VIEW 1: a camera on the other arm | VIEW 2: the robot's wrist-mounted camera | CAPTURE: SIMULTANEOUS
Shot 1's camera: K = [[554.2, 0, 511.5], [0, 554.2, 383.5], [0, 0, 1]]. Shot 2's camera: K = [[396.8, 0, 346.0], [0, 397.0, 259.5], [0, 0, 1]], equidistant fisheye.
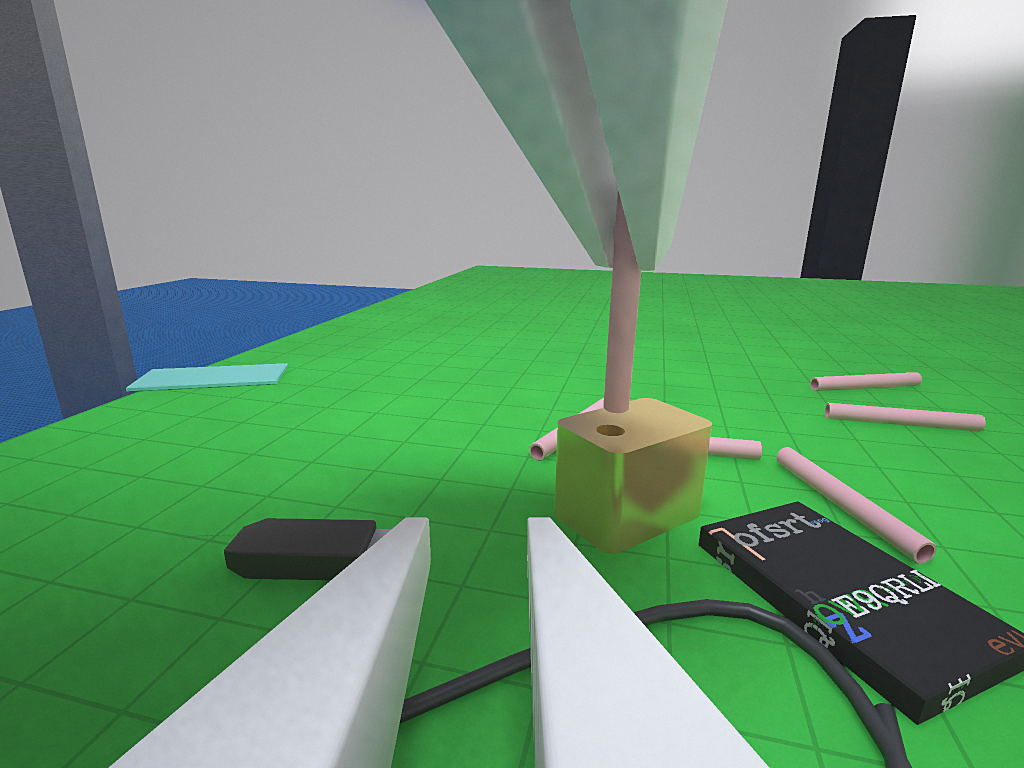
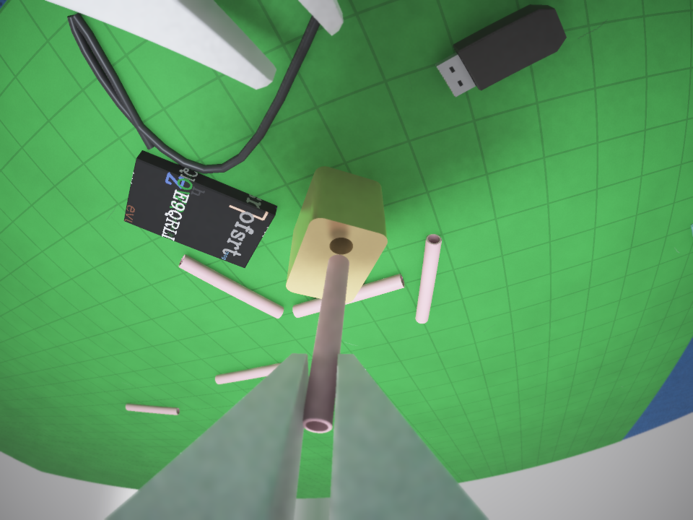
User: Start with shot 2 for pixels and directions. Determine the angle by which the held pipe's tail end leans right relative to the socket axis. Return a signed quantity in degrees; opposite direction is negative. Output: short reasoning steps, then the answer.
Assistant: Tip at [338, 263]
50 mm back along its center line: [323, 379]
If it were straight, that would be at [336, 391]
The difference has a component of 13.2 px left
At about 3.61 px/mm, that's 13.2 / 3.61 = 3.7 mm
Its tail end leans asin(3.7 / 50) = 4° that way, so its tip points right
Answer: -4

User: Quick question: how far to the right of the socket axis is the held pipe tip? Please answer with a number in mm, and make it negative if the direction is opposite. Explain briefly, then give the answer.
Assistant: Tip at [338, 263], socket at [341, 246]
Gap along the axis ≈ 7.6 mm
Pushed straight in, it lands at [339, 248]
Its miss has a component of 2.2 px left
Scale that way ≈ 2.68 px/mm
Offset = 2.2 / 2.68 = 0.8 mm
Answer: -0.8

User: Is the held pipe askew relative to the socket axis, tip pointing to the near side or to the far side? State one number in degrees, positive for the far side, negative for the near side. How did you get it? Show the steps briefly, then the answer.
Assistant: If it were straight, the held pipe would be seen about 47° from end-on
It's seen about 39° from end-on
Its tail end leans 47 - 39 = 8° to the near side, so its tip points to the far side
Answer: 8

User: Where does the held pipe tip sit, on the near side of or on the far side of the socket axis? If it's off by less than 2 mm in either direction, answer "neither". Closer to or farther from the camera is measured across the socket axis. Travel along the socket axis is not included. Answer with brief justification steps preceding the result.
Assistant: Shot 2: tip at [338, 263], socket at [341, 246]
Shot 1: tip at [616, 406], socket at [610, 430]
Let g be the gap along the axis, d the offset away from shot 2's camera, and s the offset to the right in shot 2
s ≈ -0.8 mm
In shot 2 it looks 6.1 mm out along the axis: 0.7 g + 0.72 d = 6.1
In shot 1 it looks 7.2 mm out along the axis: 0.92 g + 0.35 d + 0.18 s = 7.2
Solving: g = 7.6 mm, d = 1.1 mm
Answer: neither
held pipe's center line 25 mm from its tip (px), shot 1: [622, 330]
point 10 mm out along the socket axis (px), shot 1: [612, 399]
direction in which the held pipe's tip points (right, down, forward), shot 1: [0.02, 0.89, 0.46]
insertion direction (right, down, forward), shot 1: [-0.01, 0.95, 0.32]
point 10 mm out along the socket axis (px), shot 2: [341, 265]
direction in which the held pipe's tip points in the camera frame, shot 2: [0.07, -0.62, 0.78]
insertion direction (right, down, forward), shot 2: [0.00, -0.72, 0.69]
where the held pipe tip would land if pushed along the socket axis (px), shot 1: [614, 429]
